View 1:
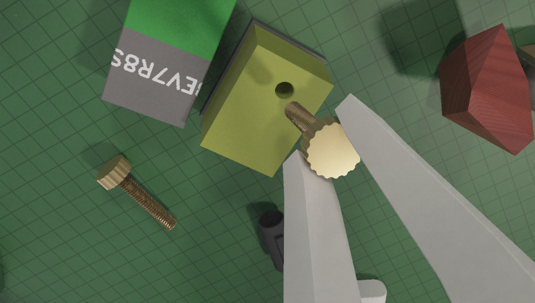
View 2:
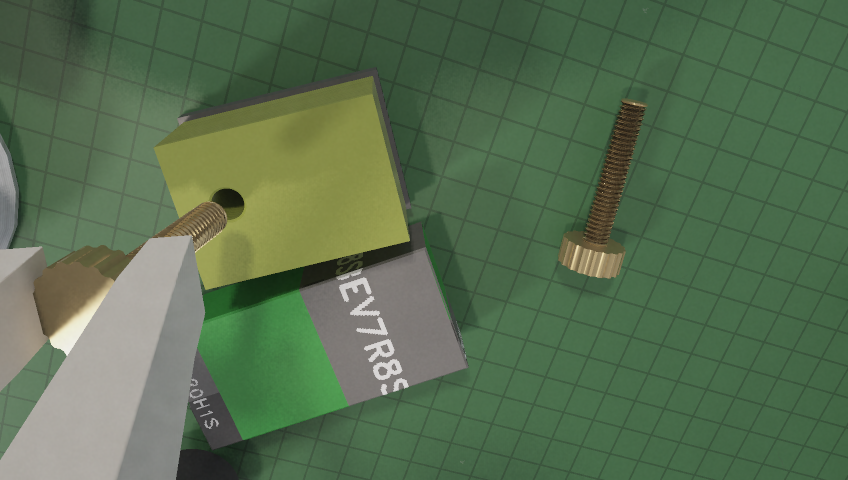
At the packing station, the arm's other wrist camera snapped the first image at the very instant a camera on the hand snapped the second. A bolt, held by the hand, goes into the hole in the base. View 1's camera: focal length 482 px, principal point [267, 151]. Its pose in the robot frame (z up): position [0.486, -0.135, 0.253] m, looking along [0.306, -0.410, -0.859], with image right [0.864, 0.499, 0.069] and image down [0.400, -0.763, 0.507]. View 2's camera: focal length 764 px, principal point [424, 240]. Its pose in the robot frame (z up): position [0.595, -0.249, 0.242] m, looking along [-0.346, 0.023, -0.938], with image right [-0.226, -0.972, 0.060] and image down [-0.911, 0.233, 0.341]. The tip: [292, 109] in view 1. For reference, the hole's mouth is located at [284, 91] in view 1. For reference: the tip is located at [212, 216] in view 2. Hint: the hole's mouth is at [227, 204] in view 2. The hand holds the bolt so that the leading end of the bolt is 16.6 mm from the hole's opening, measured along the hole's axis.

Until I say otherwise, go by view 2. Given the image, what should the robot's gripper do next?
Swing the bolt's tail end 13° to the right, pivoting on its tip. Move the bolt 2 mm toward the bottom of the picture. Then slide it straight in.
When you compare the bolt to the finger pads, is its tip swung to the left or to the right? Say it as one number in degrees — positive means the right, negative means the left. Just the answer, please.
13
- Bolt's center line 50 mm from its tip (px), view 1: [333, 149]
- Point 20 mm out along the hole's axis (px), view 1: [289, 110]
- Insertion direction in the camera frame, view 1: [-0.07, -0.51, 0.86]
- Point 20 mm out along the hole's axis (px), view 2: [211, 231]
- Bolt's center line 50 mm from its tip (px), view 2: [87, 310]
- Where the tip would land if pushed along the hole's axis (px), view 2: [225, 196]
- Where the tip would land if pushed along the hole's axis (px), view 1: [288, 93]
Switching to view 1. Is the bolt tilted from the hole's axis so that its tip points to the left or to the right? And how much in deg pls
Left, 11°
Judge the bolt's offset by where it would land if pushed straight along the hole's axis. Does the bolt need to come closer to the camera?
Yes.
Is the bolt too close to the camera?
No.
